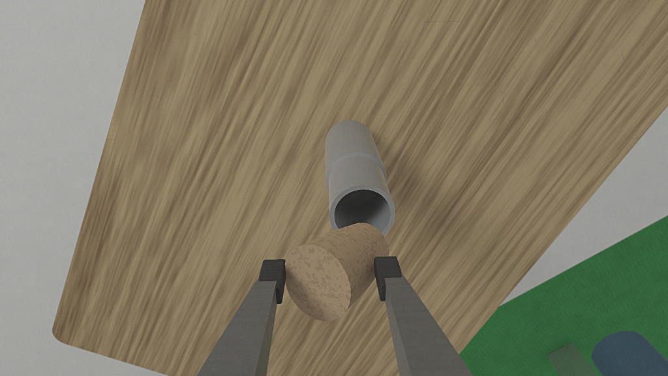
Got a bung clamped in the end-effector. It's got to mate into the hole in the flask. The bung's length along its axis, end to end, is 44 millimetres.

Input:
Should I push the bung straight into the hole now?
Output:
No. Swing the bung's rear end 30° right and 17° away from the camera, pivoting on its leading end. Move the bung 1.7 mm right and 2.5 mm toward the camera. Then slide it straight in.
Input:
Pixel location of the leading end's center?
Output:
(364, 247)
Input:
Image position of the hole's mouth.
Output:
(362, 215)
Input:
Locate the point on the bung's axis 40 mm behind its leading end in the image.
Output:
(321, 279)
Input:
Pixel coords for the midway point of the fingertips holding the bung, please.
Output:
(330, 265)
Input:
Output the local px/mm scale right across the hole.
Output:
1.8
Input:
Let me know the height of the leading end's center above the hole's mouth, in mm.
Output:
29.2 mm
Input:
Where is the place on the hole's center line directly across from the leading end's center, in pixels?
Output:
(367, 242)
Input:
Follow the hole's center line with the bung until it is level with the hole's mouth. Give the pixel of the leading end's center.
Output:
(360, 219)
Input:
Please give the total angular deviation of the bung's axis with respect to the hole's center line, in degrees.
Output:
34°
